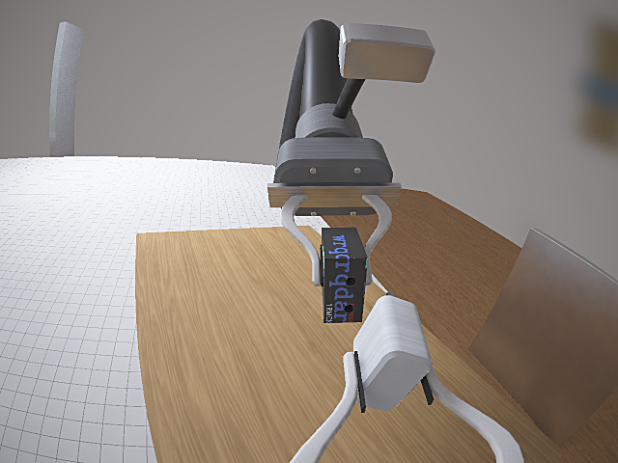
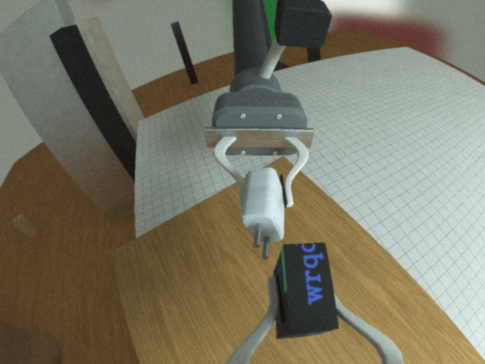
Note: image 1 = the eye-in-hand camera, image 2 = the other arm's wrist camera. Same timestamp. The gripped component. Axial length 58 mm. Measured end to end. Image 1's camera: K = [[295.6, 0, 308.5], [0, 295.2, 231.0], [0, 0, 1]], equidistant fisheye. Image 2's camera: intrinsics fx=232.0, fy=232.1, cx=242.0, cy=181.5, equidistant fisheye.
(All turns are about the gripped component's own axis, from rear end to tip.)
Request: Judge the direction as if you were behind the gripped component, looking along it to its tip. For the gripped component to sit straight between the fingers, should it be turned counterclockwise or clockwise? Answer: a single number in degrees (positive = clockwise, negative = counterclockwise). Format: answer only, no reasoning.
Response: -21
